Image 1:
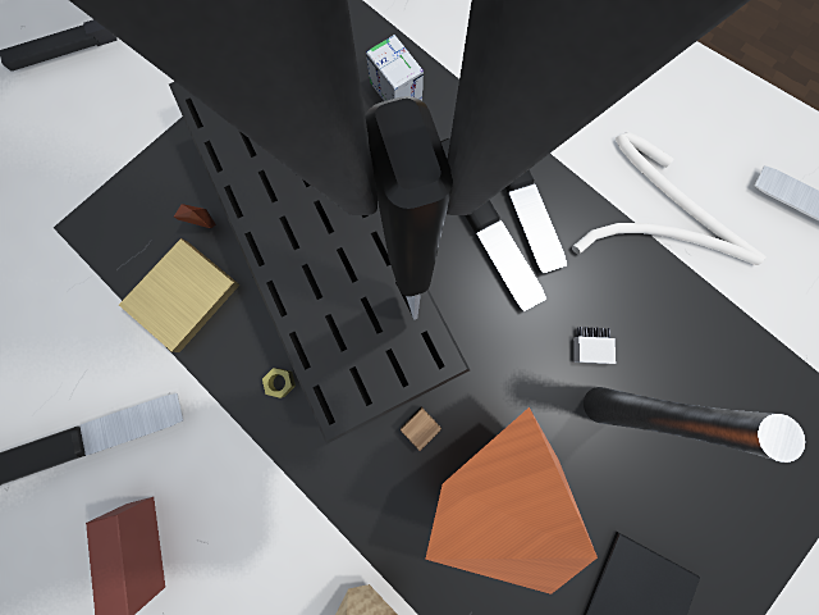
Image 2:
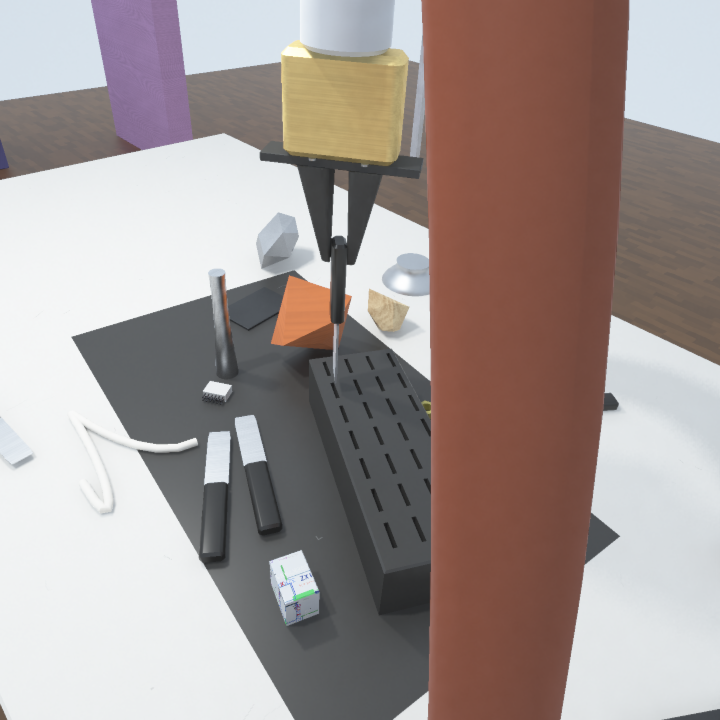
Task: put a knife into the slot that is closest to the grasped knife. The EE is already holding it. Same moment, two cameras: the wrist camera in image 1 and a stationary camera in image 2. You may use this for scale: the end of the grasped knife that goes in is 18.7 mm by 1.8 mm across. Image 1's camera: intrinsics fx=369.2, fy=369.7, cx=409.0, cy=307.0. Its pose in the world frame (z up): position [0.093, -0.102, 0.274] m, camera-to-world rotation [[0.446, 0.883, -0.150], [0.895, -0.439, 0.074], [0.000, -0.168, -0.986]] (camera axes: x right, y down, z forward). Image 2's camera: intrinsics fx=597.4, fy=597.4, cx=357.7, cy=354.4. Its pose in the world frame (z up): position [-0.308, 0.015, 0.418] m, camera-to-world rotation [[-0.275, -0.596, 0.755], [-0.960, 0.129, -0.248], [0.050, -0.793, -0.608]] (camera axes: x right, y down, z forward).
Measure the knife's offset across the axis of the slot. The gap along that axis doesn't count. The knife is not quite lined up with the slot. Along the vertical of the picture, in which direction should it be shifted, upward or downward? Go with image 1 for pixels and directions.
Upward

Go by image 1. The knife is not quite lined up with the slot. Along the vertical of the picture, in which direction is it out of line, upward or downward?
Downward

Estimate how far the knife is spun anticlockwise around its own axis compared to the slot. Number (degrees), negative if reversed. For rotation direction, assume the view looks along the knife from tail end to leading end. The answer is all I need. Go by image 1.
-9.0

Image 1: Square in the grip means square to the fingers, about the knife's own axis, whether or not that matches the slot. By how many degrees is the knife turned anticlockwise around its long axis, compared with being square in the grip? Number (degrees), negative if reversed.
17.5
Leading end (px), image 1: [409, 303]
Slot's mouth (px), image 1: [406, 298]
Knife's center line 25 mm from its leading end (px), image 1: [409, 292]
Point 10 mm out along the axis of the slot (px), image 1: [406, 294]
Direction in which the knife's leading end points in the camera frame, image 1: [0.00, 0.17, 0.98]
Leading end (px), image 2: [334, 376]
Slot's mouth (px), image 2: [334, 390]
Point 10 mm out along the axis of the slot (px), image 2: [335, 381]
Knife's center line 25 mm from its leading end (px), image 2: [335, 353]
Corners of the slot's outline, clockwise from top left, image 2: [330, 383], [333, 382], [339, 397], [335, 398]
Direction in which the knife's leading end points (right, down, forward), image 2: [-0.05, 0.79, 0.61]
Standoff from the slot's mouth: 10.7 mm
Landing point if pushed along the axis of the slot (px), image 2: [334, 386]
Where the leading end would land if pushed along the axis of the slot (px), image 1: [409, 307]

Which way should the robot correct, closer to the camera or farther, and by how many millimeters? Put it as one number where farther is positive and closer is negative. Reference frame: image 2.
-4.9 mm

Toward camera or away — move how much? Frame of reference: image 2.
4.9 mm toward the camera.
